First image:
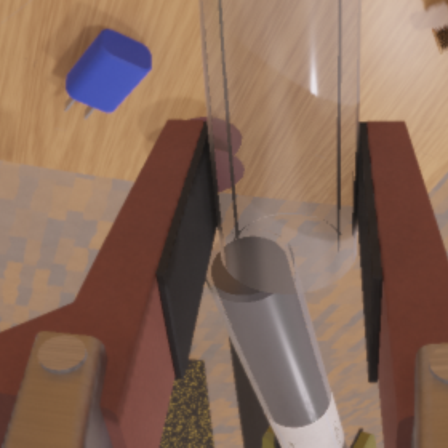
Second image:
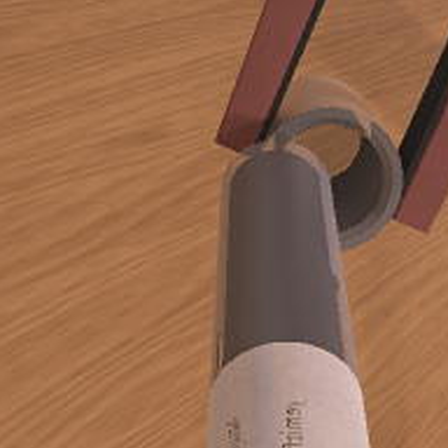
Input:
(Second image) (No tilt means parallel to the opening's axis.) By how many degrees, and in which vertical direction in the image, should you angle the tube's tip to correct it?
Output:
15° down
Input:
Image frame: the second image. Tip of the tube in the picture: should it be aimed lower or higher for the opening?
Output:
lower
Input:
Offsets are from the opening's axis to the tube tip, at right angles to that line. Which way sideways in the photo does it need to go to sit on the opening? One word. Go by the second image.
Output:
right
